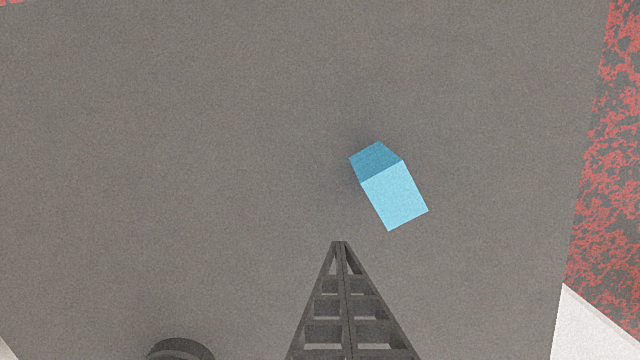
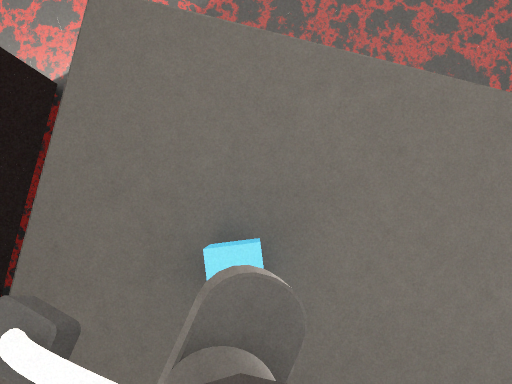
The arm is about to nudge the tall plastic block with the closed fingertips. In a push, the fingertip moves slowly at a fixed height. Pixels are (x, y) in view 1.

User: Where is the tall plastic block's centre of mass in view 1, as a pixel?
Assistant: (382, 180)
